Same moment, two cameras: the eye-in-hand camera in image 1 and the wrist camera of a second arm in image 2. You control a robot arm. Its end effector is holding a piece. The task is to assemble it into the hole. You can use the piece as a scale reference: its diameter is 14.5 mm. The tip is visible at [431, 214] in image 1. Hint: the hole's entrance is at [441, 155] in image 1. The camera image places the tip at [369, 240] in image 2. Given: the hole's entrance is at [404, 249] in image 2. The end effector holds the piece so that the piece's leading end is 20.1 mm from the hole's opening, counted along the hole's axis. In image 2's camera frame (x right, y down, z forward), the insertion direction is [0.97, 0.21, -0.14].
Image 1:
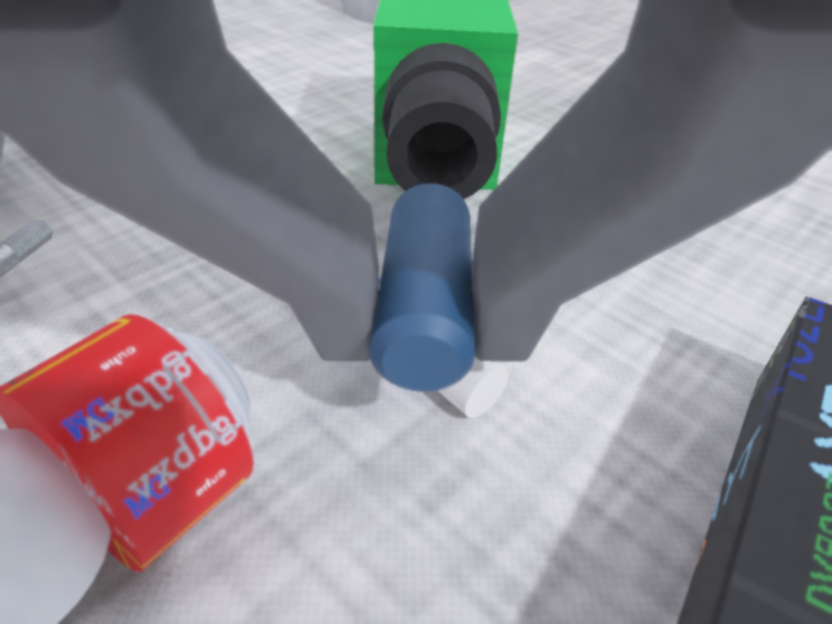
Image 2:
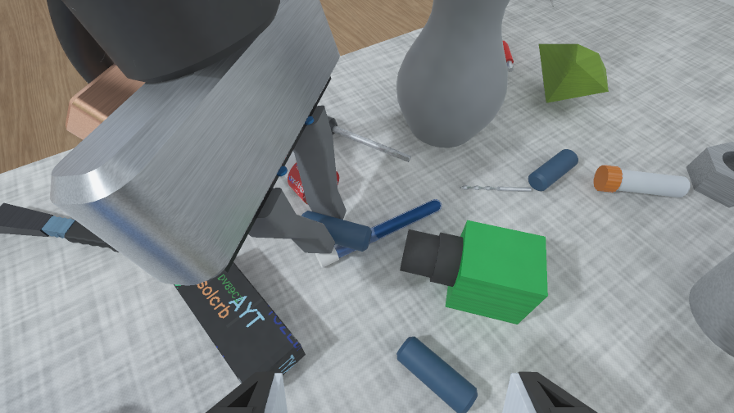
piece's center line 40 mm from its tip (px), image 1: [421, 363]
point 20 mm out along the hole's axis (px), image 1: [442, 206]
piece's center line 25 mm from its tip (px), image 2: [327, 228]
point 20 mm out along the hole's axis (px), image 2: [368, 241]
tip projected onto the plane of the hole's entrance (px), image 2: [404, 248]
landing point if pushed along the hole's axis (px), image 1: [432, 162]
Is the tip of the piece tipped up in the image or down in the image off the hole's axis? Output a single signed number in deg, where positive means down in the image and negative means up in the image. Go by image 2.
+2
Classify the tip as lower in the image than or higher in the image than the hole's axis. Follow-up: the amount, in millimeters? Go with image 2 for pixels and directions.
higher, 1 mm
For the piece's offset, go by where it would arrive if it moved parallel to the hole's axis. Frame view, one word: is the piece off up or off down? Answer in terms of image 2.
up
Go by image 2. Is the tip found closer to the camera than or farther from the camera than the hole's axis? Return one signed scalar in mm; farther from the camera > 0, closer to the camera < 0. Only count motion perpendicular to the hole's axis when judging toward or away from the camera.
+2
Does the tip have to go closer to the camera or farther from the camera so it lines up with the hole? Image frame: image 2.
closer
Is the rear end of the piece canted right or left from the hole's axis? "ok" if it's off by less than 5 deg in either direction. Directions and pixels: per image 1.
ok
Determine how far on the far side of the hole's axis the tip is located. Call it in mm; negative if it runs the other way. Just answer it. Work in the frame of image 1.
+2
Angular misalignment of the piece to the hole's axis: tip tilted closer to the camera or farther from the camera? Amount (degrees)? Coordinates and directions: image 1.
farther, 2 deg
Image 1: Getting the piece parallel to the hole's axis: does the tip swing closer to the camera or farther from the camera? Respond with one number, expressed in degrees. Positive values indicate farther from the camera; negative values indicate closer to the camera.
-2
